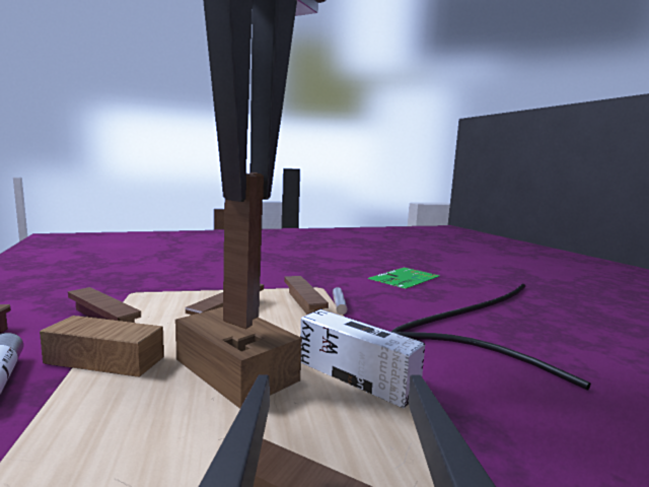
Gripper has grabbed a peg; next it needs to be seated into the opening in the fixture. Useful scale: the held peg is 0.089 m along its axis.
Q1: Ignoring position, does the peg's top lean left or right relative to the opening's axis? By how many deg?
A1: Right, 1°

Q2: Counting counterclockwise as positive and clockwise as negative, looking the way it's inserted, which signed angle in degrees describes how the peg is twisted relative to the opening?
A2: 14°

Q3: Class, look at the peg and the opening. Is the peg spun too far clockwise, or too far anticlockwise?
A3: anticlockwise

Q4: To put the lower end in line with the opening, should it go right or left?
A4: Right

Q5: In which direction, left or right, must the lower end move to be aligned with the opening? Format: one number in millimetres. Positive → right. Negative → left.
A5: 0.9

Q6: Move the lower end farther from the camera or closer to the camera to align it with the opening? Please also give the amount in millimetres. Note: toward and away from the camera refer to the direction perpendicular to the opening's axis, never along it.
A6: Closer, 4.5 mm

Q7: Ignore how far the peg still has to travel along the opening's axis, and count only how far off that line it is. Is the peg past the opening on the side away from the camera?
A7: Yes

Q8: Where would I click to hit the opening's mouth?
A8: (246, 340)

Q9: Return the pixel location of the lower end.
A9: (244, 321)

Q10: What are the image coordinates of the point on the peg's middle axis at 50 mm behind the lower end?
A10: (246, 241)

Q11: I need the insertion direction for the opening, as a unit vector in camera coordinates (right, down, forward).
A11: [-0.04, 0.98, 0.19]

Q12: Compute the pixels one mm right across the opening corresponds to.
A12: 1.7

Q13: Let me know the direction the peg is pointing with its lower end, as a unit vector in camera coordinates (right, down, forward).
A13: [-0.07, 0.98, 0.21]

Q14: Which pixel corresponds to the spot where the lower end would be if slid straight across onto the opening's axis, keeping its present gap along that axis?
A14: (246, 324)

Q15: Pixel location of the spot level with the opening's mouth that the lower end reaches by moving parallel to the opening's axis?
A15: (244, 337)
